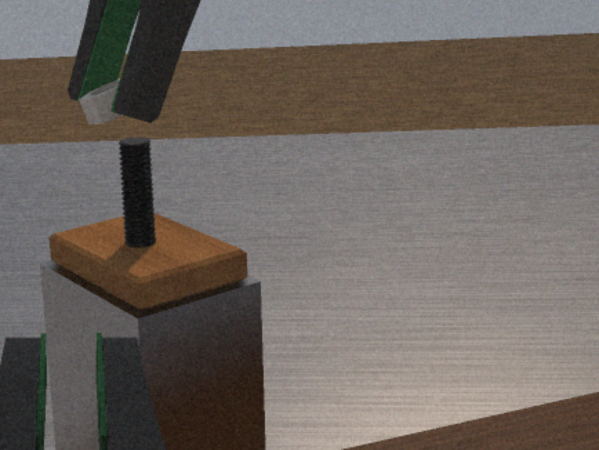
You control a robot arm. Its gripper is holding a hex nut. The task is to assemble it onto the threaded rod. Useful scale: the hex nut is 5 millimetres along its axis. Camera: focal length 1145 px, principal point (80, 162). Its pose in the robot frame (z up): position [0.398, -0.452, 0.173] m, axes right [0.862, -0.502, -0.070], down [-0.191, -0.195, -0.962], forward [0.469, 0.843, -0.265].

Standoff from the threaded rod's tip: 5 mm

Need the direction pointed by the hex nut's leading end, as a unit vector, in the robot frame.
[0.25, -0.21, -0.95]
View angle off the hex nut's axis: 80°
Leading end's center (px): (117, 113)

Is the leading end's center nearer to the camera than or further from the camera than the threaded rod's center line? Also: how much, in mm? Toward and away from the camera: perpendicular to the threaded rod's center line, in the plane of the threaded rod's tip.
Further, 1 mm
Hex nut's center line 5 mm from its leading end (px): (107, 88)

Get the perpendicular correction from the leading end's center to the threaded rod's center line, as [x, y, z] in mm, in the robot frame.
[1.7, -2.5, 0.0]
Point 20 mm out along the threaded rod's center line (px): (128, 32)
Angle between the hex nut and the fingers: 40°

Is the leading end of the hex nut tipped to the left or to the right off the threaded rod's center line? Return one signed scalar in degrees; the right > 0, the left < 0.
19

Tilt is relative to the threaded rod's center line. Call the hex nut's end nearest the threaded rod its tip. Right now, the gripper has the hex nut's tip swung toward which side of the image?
Right
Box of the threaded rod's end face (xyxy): [118, 136, 150, 144]

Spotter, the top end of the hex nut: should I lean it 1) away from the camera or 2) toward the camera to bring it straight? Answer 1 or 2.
2

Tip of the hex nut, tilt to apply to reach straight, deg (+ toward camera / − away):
-3°
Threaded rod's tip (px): (134, 140)
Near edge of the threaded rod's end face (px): (134, 144)
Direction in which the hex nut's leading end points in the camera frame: [0.39, 0.90, 0.19]

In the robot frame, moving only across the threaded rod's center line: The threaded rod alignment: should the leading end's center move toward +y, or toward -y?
-y
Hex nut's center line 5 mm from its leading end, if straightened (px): (115, 86)
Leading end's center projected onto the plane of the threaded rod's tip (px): (119, 139)
